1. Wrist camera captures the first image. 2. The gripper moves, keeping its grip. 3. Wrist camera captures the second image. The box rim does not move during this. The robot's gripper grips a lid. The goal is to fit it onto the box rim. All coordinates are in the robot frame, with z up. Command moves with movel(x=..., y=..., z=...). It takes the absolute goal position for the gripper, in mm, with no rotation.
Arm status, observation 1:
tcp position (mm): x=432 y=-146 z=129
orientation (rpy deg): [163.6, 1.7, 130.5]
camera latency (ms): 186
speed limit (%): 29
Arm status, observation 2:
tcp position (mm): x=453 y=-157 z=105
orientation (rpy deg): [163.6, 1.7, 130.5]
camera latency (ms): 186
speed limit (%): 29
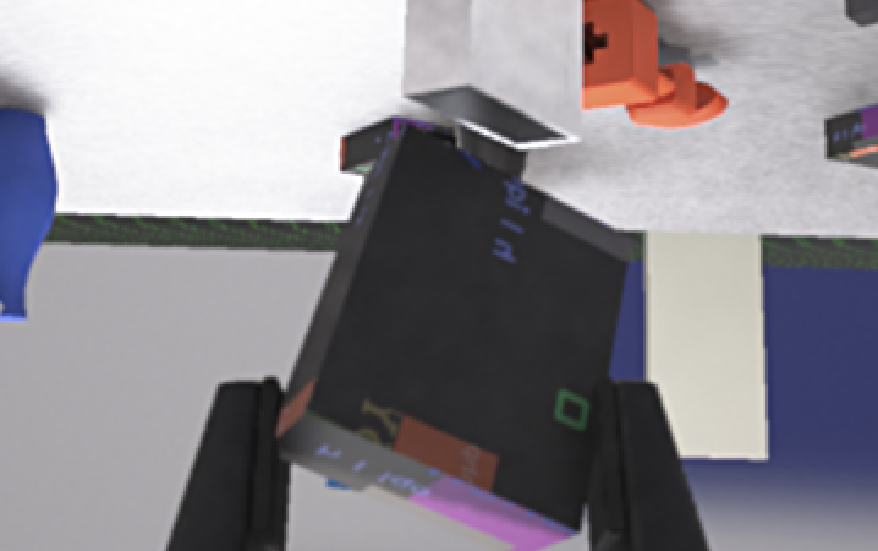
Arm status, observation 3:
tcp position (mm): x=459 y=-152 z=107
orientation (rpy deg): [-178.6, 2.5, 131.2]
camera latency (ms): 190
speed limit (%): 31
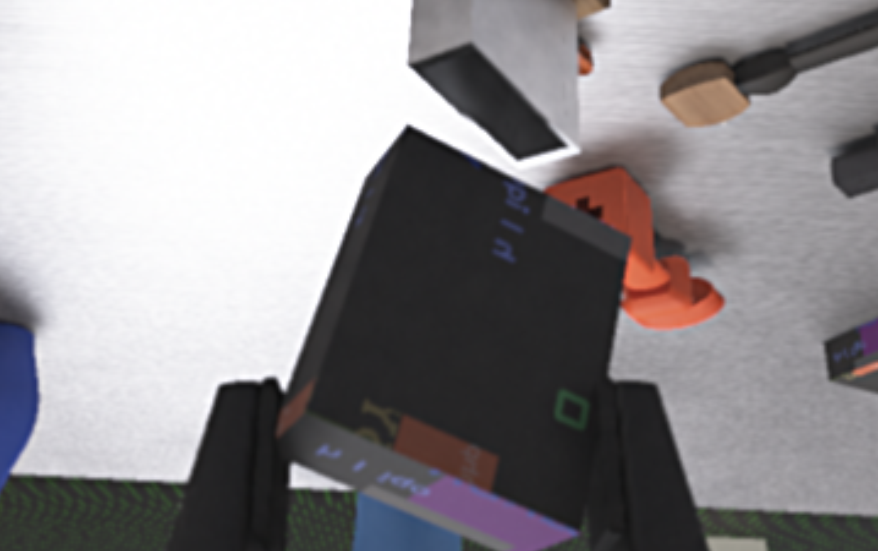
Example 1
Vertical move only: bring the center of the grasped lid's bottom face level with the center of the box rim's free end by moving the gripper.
movel(x=459, y=-152, z=99)
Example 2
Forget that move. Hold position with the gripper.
movel(x=459, y=-152, z=107)
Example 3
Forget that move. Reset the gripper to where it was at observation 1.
movel(x=432, y=-146, z=129)
